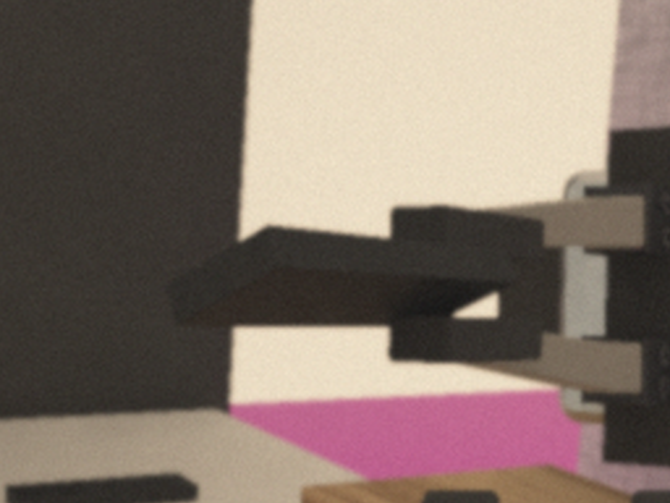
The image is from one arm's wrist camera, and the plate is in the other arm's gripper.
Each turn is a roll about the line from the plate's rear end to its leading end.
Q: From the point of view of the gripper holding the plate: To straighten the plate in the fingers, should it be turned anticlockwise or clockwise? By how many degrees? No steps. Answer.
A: Anticlockwise, 24°
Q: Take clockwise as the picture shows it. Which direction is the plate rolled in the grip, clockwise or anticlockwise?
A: Anticlockwise
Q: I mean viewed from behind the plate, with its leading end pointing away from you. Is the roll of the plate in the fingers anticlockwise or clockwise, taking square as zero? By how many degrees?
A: Clockwise, 24°
